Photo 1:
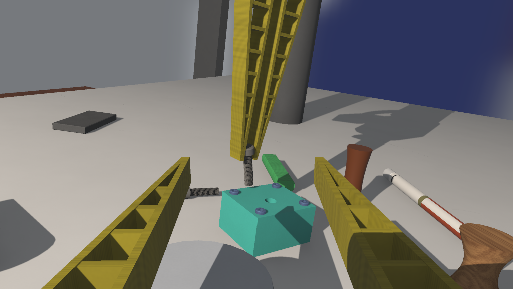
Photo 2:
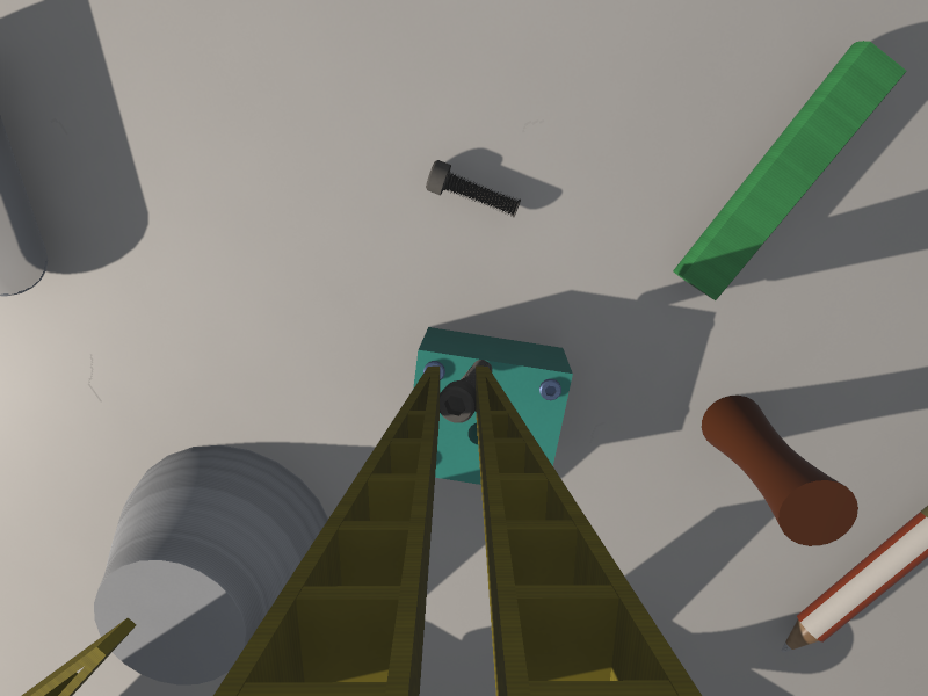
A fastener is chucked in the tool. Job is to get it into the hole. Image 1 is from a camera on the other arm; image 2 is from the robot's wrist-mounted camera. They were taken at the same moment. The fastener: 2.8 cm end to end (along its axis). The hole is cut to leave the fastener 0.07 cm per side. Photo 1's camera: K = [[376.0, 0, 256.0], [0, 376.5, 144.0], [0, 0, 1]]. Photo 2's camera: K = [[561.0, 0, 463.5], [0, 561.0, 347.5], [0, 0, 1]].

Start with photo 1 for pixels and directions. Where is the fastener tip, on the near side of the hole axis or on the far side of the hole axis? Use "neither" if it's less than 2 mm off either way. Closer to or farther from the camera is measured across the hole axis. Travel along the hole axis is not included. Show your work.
Photo 1: tip at [249, 184], hole at [270, 200]
Photo 2: tip at [482, 369], hole at [480, 433]
Let g be the gap along the axis, d the offset away from photo 1's camera, and s the offset to the right in photo 1
s ≈ -15.1 mm
In photo 1 it looks 8.5 mm out along the axis: 0.92 g + 0.4 d + 0.01 s = 8.5
In photo 2 it looks -18.0 mm out along the axis: 0.44 g - 0.65 d + 0.62 s = -18.0
Solving: g = 2.8 mm, d = 15.2 mm
So: Far side
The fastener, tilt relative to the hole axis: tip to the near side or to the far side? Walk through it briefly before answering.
Tip at [249, 184]
20 mm back along its center line: [247, 156]
If it were straight, that would be at [252, 155]
The difference has a component of 1.4 px to the near side
At about 0.46 px/mm, that's 1.4 / 0.46 = 3.0 mm
Its back end leans asin(3.0 / 20) = 9° that way, so its tip points to the far side
So: Far side
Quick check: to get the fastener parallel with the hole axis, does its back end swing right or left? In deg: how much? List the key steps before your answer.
Tip at [249, 184]
20 mm back along its center line: [247, 156]
If it were straight, that would be at [252, 155]
The difference has a component of 4.7 px left
At about 1.55 px/mm, that's 4.7 / 1.55 = 3.0 mm
Its back end leans asin(3.0 / 20) = 9° that way, so its tip points right
So: Right, 9 deg
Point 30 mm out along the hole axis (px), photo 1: [277, 155]
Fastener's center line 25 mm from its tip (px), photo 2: [458, 401]
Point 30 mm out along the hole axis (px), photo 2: [477, 487]
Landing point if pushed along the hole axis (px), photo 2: [482, 365]
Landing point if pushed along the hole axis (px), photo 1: [248, 188]
